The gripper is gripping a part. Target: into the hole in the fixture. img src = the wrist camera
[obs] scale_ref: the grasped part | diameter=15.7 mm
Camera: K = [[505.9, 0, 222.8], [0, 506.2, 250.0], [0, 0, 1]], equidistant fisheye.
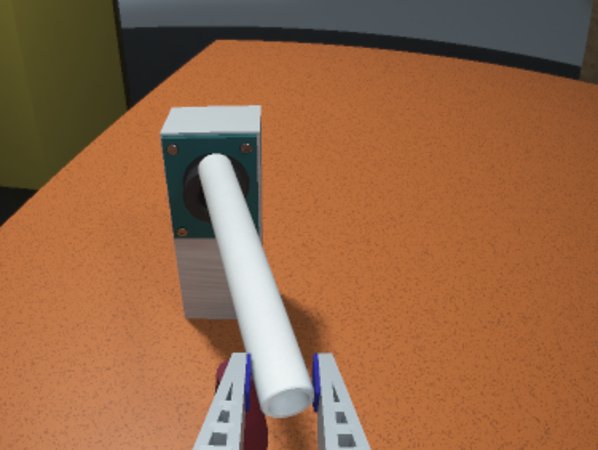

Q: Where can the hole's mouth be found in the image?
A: x=213, y=198
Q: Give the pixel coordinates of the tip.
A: x=215, y=168
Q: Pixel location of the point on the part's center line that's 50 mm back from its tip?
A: x=236, y=234
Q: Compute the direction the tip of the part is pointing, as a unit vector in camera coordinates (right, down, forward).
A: [-0.17, -0.63, 0.76]
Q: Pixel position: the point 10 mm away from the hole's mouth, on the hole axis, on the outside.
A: x=211, y=209
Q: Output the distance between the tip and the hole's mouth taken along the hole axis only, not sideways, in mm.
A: 10 mm
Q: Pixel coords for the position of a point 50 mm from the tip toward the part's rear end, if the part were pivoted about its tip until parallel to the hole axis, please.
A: x=202, y=231
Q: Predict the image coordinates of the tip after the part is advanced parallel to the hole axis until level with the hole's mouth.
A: x=217, y=158
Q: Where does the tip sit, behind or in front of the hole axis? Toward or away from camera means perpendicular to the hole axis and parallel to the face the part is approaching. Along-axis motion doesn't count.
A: in front
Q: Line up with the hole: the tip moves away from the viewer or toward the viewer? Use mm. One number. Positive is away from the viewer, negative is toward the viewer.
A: 22
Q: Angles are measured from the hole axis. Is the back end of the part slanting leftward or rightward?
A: It slants rightward.
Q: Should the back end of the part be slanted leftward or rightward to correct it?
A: It should be slanted leftward.
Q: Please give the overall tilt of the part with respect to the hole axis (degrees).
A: 15 degrees
